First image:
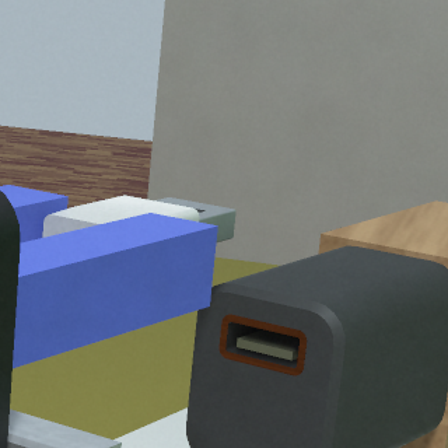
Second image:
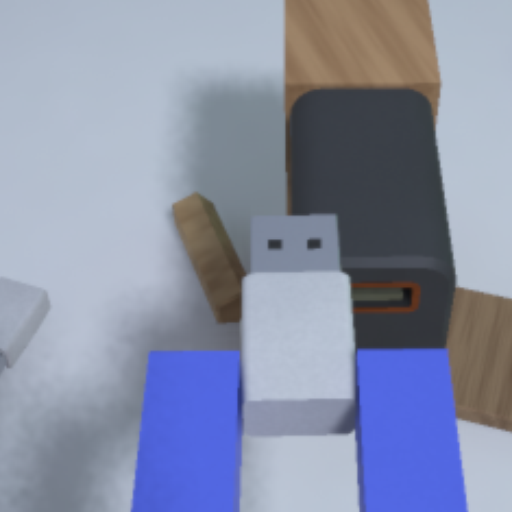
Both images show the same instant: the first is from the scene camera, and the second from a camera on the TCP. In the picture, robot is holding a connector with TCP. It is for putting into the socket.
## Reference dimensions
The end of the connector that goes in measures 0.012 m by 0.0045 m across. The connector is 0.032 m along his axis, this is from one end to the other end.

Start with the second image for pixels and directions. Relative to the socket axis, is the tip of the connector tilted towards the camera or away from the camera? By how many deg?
0.1 degrees towards
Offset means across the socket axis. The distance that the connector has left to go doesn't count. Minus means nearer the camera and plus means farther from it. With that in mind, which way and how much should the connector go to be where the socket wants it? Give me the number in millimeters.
+18.4 mm
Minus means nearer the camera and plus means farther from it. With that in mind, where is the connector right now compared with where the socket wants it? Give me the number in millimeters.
-18.4 mm
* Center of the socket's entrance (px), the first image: (262, 344)
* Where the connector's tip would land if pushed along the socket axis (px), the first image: (206, 216)
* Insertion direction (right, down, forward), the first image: [0.67, -0.22, 0.71]
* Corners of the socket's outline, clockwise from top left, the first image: (228, 321), (300, 338), (296, 368), (225, 351)
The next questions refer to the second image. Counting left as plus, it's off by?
11.0 mm
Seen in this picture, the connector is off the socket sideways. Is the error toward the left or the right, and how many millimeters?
Toward the left, 11.0 mm
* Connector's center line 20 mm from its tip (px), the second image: (297, 339)
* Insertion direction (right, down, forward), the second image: [-0.01, -0.73, 0.68]
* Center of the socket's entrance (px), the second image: (372, 297)
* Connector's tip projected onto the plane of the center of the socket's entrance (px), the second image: (294, 217)
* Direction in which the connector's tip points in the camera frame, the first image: [0.66, -0.22, 0.72]
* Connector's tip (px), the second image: (294, 225)
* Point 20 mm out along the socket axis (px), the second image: (379, 406)
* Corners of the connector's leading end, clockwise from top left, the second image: (250, 215), (337, 213), (336, 235), (251, 237)
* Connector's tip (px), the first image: (200, 217)
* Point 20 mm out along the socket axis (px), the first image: (191, 370)
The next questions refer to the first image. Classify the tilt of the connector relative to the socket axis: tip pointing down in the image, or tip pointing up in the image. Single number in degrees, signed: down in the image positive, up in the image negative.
-0.4
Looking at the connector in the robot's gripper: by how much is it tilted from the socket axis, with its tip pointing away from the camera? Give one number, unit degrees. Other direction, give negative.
0.9
